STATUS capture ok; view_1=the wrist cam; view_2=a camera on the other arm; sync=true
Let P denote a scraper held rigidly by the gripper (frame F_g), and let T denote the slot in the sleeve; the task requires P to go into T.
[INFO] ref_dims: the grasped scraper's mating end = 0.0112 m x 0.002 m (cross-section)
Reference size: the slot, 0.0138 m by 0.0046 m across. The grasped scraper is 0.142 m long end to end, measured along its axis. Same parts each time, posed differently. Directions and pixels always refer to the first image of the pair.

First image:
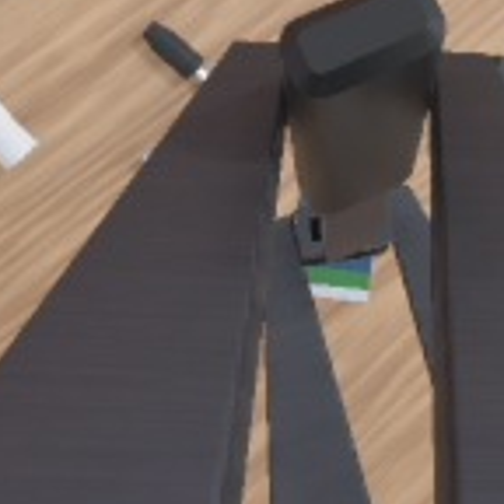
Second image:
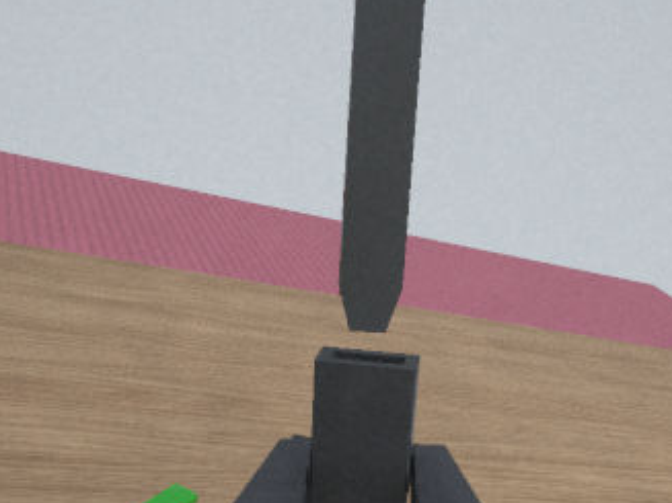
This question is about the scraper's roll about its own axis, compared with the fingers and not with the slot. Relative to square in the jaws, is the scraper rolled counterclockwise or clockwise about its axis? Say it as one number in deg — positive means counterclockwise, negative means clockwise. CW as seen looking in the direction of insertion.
+28
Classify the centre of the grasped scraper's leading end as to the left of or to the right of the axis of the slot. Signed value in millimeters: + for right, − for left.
+1.1

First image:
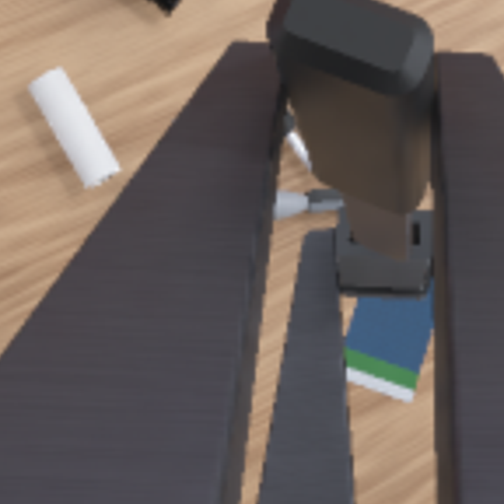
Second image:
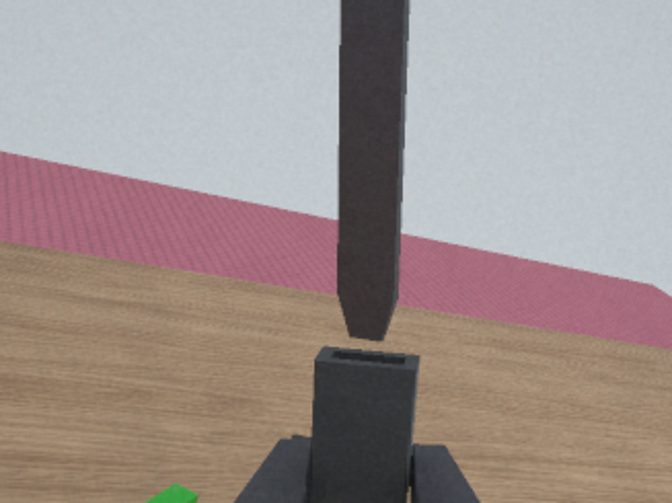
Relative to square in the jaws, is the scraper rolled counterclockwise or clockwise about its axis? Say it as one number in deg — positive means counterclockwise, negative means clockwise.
-20
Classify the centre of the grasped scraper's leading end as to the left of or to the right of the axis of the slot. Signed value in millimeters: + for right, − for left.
-0.3
